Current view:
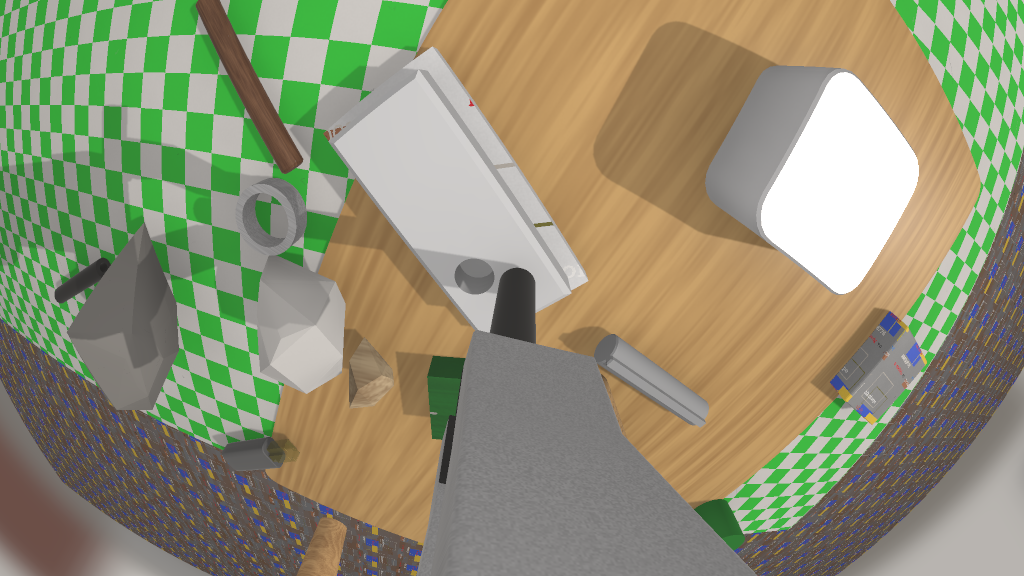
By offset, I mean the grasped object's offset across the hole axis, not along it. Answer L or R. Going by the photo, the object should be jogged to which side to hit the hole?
L

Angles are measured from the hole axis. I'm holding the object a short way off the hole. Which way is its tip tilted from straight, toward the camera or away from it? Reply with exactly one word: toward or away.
away

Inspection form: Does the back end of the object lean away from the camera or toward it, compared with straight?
The back end leans 3° toward the camera.

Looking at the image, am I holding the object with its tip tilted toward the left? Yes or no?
No

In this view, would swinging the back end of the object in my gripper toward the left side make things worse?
Yes

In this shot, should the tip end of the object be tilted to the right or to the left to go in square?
It should be tilted to the left.
